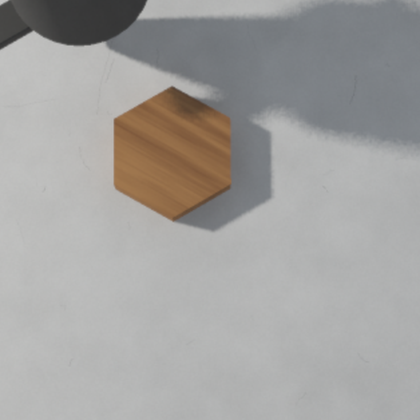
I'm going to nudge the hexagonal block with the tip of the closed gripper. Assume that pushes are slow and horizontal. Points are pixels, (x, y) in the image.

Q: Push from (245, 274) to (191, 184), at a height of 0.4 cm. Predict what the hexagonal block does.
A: It slides along with almost no turn.

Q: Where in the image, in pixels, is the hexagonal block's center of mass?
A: (172, 154)

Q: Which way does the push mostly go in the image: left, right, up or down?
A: up
